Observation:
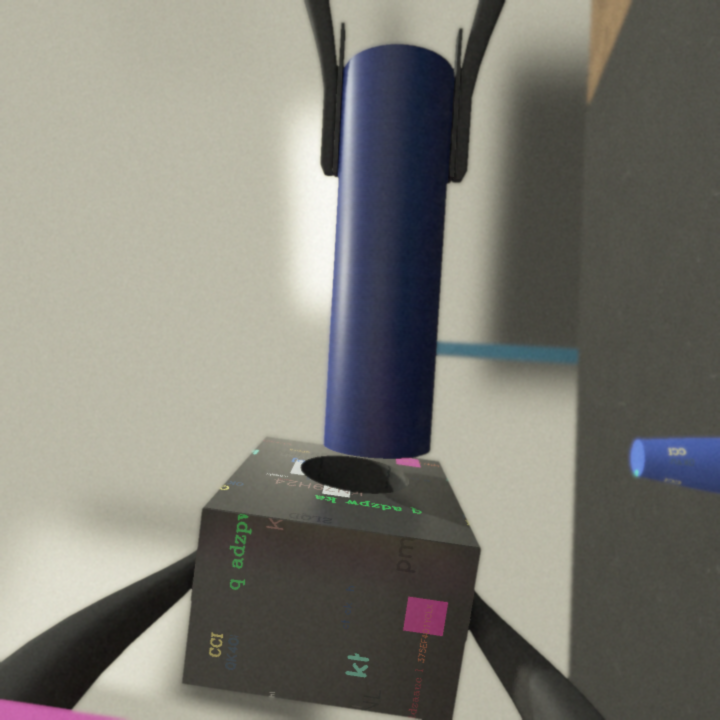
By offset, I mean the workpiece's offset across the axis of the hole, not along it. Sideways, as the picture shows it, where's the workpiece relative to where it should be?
Too far right
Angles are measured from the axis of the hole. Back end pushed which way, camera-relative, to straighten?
Toward the camera.
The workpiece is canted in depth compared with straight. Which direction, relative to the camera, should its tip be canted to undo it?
Away from the camera
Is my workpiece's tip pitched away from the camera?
No.
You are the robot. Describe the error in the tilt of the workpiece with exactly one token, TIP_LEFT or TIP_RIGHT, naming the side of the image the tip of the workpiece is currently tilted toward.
TIP_RIGHT
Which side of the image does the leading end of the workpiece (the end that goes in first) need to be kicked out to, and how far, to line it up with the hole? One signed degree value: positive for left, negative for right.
5°
